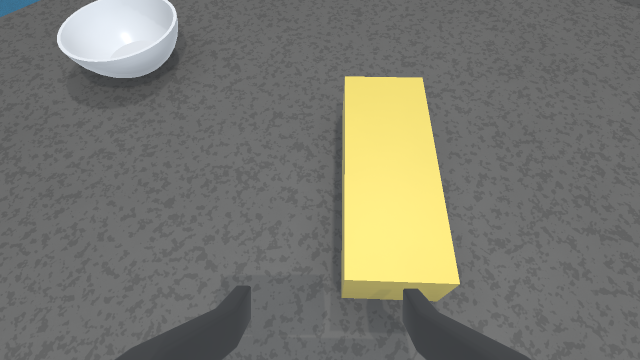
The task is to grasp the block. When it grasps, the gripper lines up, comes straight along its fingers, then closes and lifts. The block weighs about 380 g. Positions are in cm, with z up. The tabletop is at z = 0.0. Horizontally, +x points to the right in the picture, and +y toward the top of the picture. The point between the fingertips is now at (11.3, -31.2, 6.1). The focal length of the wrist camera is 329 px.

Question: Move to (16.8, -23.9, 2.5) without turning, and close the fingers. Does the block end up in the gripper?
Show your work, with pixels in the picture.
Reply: Open fingertips: (353, 200) and (459, 201)
Their height above the table: 2.5 cm
Way in: a finger hits the block at (346, 219).
Answer: No.

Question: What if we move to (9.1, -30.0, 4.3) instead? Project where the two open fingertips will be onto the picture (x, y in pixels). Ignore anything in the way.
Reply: (219, 285) and (351, 287)

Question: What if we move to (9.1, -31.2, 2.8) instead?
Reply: (222, 315) and (350, 318)

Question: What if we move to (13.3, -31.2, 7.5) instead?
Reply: (290, 295) and (456, 298)
